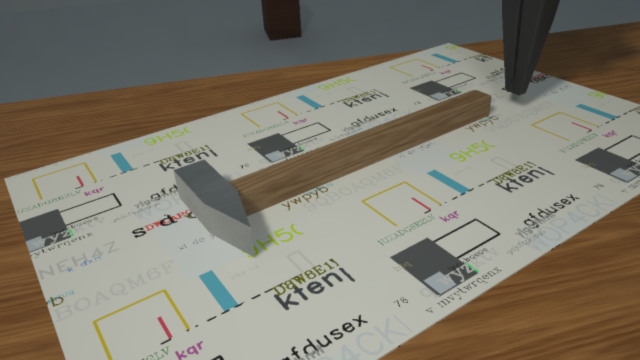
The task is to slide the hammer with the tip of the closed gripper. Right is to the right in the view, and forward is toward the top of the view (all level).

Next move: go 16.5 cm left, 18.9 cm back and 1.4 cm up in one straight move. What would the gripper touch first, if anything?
Nothing
